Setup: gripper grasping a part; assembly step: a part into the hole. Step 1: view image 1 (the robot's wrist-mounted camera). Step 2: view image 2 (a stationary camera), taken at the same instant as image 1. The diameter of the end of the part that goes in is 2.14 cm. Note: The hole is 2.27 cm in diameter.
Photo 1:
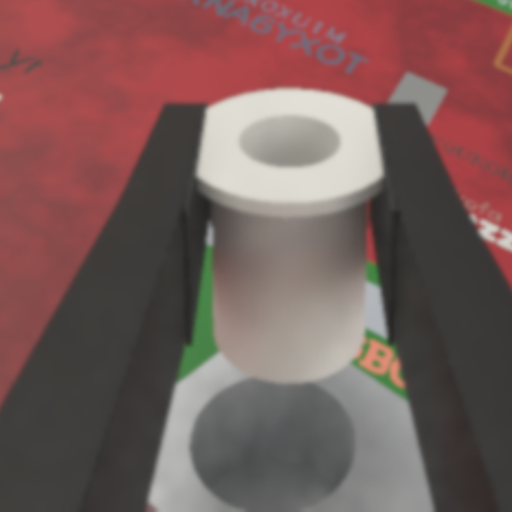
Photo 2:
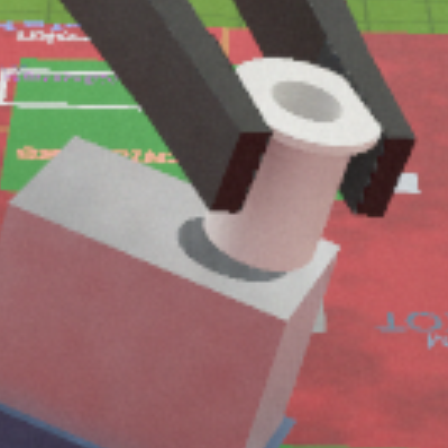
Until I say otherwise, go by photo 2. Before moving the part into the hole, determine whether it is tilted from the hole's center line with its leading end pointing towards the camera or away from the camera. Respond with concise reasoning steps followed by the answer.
Leading end at (259, 237)
30 mm back along its center line: (306, 101)
If it were straight, that would be at (304, 97)
The difference has a component of 2.8 px towards the camera
At about 2.36 px/mm, that's 2.8 / 2.36 = 1.2 mm
Its back end leans asin(1.2 / 30) = 2° that way, so its leading end points away from the camera
Answer: Away

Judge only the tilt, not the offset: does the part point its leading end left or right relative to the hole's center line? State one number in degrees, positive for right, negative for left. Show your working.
Leading end at (259, 237)
30 mm back along its center line: (306, 101)
If it were straight, that would be at (304, 97)
The difference has a component of 3.7 px right
At about 5.52 px/mm, that's 3.7 / 5.52 = 0.7 mm
Its back end leans asin(0.7 / 30) = 1° that way, so its leading end points left
Answer: -1

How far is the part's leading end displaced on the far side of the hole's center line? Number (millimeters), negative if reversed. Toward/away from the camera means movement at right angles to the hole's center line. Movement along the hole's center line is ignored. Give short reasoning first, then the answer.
Photo 2: leading end at (259, 237), hole at (233, 248)
Photo 1: leading end at (289, 327), hole at (272, 439)
Let g be the gap along the axis, d the offset away from photo 2's camera, and s the offset to the right in photo 2
s ≈ 3.9 mm
In photo 2 it looks 3.4 mm out along the axis: 0.88 g + 0.47 d = 3.4
In photo 1 it looks 14.1 mm out along the axis: 0.67 g - 0.61 d + 0.41 s = 14.1
Solving: g = 9.3 mm, d = -10.2 mm
Answer: -10.2

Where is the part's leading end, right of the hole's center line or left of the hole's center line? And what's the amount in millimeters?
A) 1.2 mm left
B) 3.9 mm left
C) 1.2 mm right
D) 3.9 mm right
D
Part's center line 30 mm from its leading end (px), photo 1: (289, 140)
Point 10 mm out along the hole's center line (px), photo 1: (272, 382)
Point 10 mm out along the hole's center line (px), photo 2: (248, 204)
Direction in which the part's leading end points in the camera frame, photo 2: [-0.27, 0.83, 0.49]
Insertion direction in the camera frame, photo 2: [-0.26, 0.85, 0.46]
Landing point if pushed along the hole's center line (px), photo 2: (245, 279)
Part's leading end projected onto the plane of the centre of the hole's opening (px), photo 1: (289, 378)

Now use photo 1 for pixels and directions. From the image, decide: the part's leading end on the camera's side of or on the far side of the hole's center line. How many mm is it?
Far side, 10.6 mm

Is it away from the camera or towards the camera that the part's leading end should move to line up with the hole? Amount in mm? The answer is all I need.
Towards, 10.6 mm
